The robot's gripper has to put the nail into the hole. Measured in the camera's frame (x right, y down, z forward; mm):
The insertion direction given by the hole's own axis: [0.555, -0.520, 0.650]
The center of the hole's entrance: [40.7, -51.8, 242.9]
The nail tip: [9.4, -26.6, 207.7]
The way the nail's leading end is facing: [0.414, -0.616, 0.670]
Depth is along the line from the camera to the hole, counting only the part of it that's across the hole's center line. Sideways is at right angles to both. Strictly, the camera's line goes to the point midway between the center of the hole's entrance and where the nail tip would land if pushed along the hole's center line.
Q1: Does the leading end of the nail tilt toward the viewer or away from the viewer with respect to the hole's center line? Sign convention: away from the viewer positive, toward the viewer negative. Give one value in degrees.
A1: 3
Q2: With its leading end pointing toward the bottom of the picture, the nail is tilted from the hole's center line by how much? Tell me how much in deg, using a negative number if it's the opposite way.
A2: -9
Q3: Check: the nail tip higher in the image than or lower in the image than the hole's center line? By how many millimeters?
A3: 3.1 mm higher
